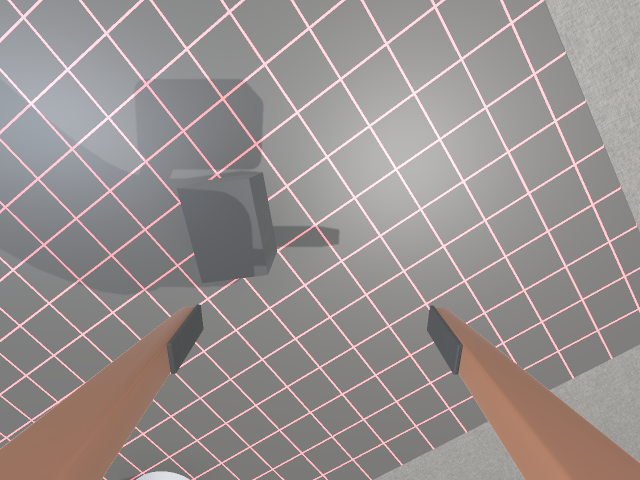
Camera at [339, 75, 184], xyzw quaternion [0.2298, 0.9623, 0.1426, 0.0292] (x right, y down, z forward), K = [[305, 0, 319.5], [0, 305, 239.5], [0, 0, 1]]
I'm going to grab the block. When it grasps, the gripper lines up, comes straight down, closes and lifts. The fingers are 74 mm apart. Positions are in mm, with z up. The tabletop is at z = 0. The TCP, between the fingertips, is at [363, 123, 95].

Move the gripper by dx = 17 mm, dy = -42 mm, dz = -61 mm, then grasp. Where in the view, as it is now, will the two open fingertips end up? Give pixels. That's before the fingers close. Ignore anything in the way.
[170, 196] and [322, 198]

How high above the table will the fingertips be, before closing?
35 mm

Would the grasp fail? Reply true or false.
false

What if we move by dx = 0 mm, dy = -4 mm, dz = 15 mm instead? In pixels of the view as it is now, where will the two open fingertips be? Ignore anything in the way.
[175, 335] and [442, 336]

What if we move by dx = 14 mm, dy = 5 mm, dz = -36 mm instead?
[210, 295] and [375, 296]
